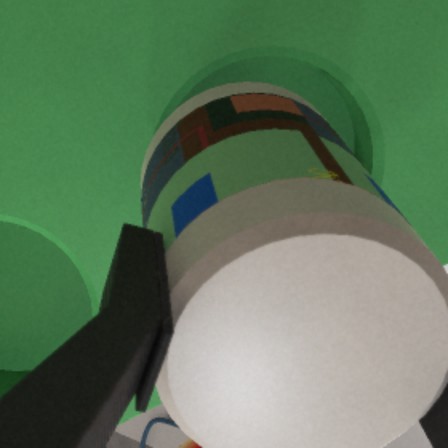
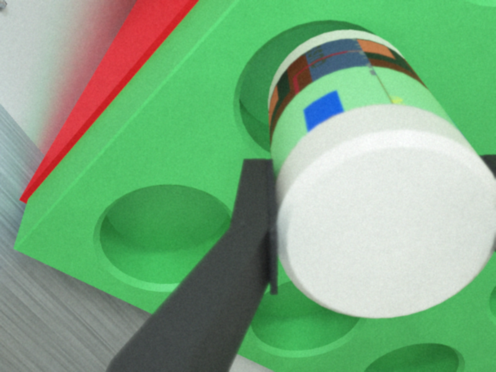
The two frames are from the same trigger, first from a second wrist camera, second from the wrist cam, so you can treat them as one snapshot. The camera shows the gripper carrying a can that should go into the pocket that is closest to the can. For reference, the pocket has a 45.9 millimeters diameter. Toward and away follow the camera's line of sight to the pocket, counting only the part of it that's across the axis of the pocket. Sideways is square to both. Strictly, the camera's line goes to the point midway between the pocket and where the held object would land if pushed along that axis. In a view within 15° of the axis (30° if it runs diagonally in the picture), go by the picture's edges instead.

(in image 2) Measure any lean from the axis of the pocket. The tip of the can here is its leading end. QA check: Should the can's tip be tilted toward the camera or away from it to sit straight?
The tip should be tilted 11° toward the camera.
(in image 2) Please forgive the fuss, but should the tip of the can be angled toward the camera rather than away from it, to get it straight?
Yes
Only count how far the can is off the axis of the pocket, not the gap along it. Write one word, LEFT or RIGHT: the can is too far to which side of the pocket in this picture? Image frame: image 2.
RIGHT
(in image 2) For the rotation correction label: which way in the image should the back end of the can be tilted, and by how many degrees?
Right, 2°
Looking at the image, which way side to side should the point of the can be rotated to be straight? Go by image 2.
Left
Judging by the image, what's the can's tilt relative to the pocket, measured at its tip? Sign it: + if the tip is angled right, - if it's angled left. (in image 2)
2°
